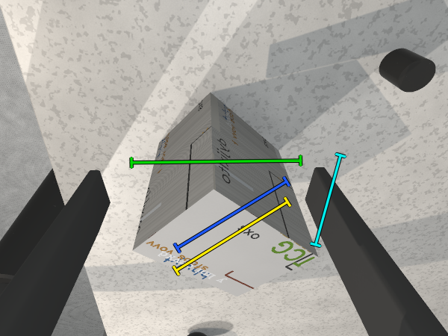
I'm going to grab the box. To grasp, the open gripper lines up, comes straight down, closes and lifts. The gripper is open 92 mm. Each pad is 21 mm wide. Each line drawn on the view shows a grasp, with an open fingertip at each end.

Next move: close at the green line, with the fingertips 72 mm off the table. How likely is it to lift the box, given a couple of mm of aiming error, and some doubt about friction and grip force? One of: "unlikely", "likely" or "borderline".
unlikely
